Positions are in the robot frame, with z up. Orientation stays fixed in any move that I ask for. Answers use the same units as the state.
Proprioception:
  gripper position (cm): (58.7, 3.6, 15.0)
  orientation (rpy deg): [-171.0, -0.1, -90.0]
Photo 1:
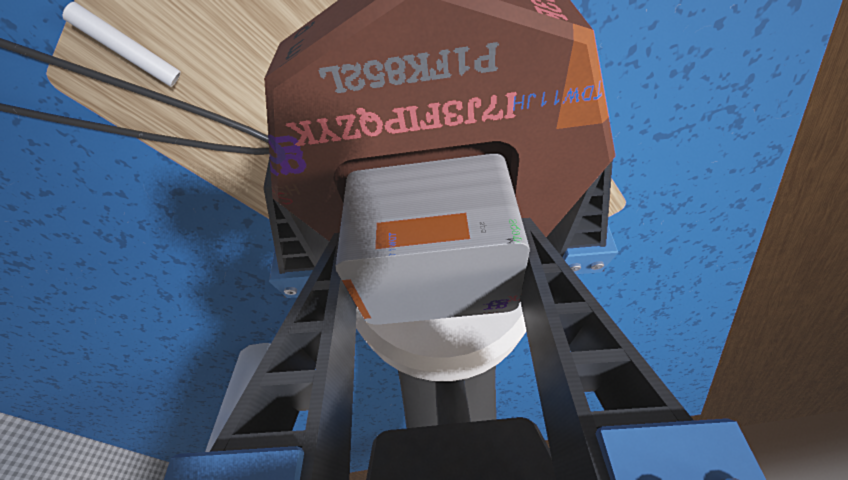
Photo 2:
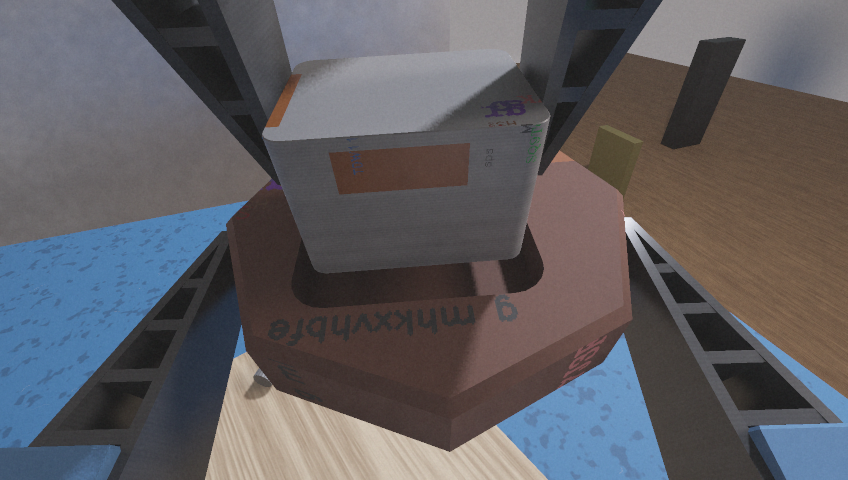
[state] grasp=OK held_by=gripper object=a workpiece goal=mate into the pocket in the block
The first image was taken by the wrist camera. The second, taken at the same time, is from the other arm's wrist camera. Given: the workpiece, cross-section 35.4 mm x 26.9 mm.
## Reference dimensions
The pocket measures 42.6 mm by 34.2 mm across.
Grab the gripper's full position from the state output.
(58.7, 3.6, 15.0)
